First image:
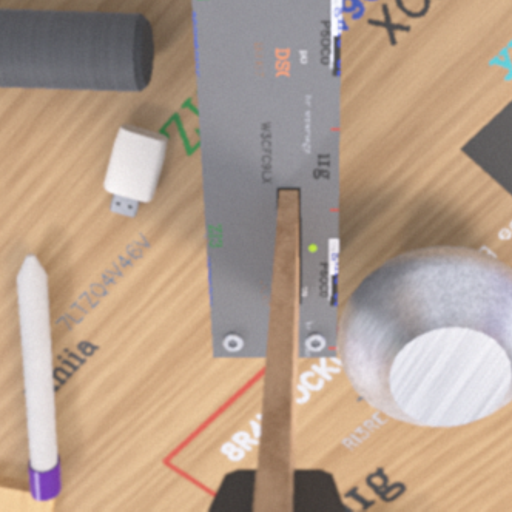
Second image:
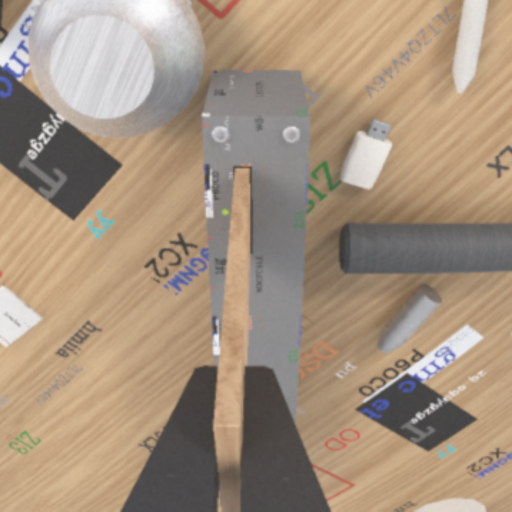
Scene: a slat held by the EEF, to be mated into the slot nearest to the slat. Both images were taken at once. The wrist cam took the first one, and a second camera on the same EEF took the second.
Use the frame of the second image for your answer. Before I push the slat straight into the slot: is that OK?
Yes. It's lined up and straight, so slide it straight in.

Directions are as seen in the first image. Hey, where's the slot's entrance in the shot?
(289, 247)

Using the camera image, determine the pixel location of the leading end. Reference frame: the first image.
(289, 248)

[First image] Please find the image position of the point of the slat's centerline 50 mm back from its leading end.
(283, 384)

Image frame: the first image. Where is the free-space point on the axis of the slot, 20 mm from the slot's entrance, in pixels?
(287, 293)

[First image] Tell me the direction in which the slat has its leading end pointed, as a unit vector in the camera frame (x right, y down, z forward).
[0.00, -0.38, 0.93]

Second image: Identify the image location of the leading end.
(243, 211)

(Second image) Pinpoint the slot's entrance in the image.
(243, 211)

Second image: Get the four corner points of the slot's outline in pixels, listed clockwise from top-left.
(233, 165), (251, 165), (252, 253), (235, 253)

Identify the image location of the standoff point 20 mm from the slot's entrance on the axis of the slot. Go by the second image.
(241, 246)

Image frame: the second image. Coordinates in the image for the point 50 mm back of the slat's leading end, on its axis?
(237, 313)

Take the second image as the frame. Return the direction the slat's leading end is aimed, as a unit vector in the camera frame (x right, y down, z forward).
[0.00, -0.38, 0.92]

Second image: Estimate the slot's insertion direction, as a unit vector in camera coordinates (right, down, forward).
[0.00, -0.38, 0.92]

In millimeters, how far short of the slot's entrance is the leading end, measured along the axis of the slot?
0.2 mm

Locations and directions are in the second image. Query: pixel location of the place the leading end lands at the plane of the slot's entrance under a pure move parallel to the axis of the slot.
(243, 211)

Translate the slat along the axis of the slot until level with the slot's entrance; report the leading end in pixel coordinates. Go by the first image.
(289, 247)
